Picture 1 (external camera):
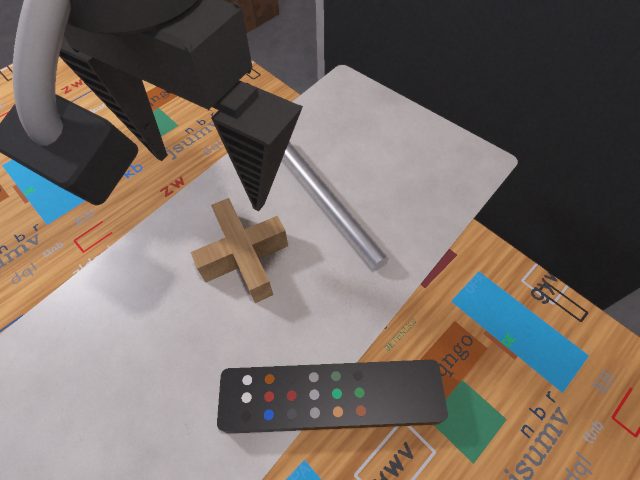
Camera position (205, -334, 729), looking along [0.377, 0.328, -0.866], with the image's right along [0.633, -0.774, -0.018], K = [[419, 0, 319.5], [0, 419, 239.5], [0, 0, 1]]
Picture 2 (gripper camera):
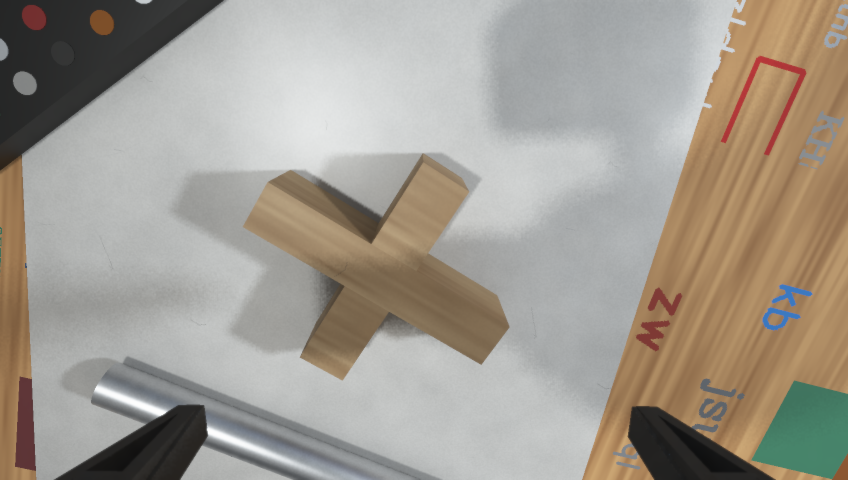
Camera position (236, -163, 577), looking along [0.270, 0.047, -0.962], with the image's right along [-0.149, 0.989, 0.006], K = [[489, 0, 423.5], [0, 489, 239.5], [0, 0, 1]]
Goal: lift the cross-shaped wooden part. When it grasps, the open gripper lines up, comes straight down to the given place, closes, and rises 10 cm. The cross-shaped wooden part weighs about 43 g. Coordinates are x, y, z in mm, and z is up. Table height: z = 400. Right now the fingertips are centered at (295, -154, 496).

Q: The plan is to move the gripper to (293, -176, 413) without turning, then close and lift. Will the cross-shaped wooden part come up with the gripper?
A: Yes.
